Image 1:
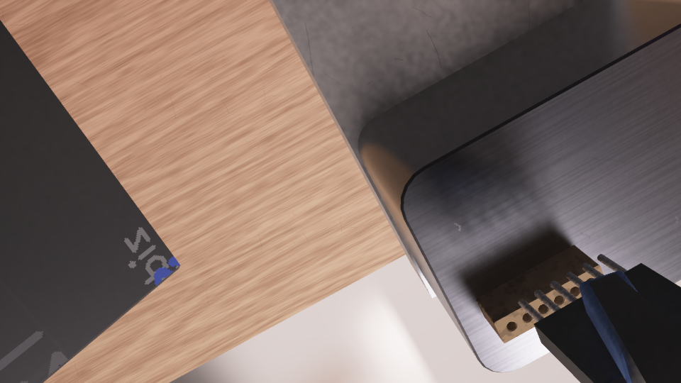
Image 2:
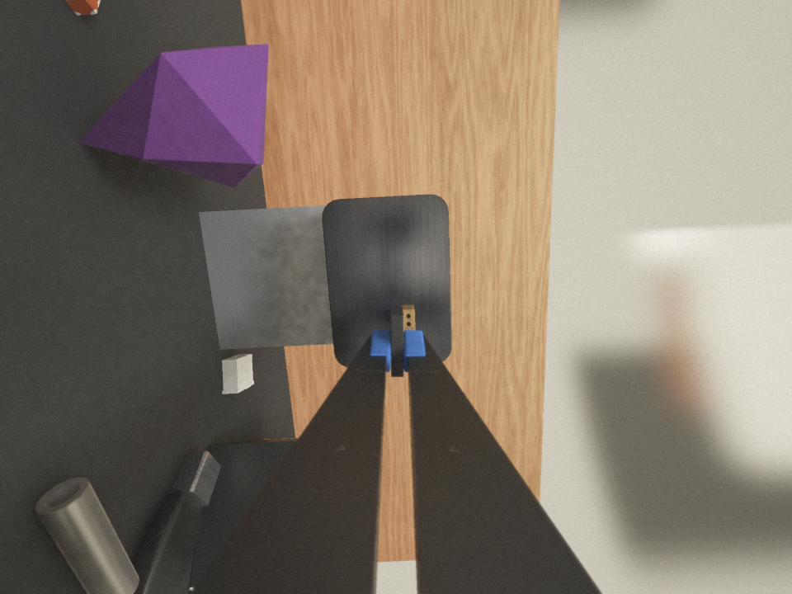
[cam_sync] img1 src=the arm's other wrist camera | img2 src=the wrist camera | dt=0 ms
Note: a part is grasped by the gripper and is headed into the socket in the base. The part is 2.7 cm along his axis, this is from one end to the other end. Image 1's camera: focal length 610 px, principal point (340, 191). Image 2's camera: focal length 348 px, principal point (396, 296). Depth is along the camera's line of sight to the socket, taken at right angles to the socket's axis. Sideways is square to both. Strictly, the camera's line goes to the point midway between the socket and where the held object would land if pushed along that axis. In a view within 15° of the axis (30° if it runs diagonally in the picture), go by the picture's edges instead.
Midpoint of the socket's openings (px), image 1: (551, 304)
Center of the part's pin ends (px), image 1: (561, 279)
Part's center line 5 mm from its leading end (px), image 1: (576, 291)
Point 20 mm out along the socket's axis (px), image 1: (611, 367)
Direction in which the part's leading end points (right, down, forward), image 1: [-0.23, -0.31, 0.92]
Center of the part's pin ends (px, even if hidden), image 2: (397, 329)
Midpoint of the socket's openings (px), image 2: (409, 336)
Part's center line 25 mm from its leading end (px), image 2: (397, 344)
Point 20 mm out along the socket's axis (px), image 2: (411, 352)
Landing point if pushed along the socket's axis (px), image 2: (397, 328)
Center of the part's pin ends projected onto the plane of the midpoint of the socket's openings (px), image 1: (559, 277)
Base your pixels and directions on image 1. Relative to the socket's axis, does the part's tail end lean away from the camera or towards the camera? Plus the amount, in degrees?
Away, 1°
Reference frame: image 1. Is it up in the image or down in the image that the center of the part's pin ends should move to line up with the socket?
Down
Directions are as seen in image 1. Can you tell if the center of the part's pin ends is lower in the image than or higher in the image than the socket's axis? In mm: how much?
Higher, 4.7 mm
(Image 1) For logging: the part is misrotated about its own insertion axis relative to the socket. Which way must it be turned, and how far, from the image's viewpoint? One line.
counterclockwise 2 degrees
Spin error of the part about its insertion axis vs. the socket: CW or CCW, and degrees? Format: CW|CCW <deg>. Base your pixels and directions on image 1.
CW 2
